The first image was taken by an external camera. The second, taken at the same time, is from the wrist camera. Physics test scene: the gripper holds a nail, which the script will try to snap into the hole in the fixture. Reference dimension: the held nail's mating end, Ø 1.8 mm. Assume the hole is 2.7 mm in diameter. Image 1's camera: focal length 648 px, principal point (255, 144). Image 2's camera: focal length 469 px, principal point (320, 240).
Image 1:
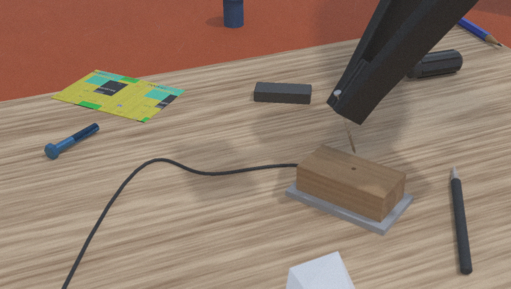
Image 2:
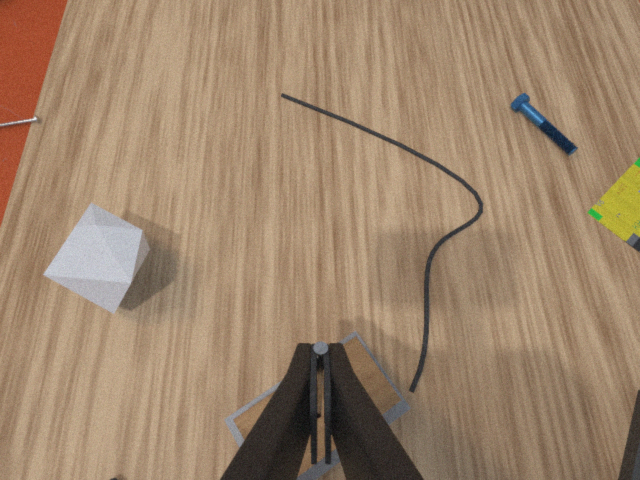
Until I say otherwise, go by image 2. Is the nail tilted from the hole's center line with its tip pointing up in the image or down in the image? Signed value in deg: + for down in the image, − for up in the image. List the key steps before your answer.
Tip at (319, 413)
30 mm back along its center line: (320, 370)
If it were straight, that would be at (319, 403)
The difference has a component of 33.2 px up in the image
At about 3.57 px/mm, that's 33.2 / 3.57 = 9.3 mm
Its tail end leans asin(9.3 / 30) = 18° that way, so its tip points down in the image
Final answer: +18
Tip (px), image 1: (355, 153)
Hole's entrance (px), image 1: (353, 168)
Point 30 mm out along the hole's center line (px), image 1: (357, 122)
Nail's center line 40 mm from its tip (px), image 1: (338, 97)
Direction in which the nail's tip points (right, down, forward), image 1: [0.30, 0.75, 0.59]
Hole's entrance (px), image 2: (317, 414)
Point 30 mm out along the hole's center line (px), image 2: (317, 405)
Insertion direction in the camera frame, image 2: [0.00, 0.43, 0.90]
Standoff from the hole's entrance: 9.8 mm
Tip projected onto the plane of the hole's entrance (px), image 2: (318, 415)
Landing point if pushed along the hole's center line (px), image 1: (353, 168)
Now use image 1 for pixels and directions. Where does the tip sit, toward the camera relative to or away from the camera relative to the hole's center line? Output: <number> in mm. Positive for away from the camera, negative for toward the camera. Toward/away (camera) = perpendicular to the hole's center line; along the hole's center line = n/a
+0.6
